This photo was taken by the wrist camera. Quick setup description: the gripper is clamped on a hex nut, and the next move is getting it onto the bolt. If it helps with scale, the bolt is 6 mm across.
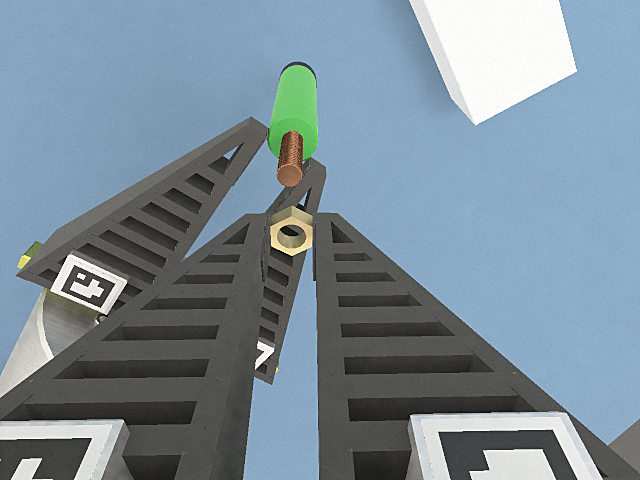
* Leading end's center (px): [292, 224]
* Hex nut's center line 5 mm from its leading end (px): [291, 236]
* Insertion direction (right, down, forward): [-0.02, -0.57, 0.82]
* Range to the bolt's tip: 9.8 cm
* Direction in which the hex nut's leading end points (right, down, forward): [-0.02, -0.57, 0.82]
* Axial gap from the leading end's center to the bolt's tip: 1 mm
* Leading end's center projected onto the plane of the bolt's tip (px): [292, 222]
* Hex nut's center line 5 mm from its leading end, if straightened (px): [291, 236]
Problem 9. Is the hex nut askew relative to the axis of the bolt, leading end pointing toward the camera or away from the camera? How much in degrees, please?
0°
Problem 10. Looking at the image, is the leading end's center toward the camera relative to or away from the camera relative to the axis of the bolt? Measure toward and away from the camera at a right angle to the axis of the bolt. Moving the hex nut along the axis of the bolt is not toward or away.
Away
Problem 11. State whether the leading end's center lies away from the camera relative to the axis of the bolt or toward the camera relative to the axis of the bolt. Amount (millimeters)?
12 mm away
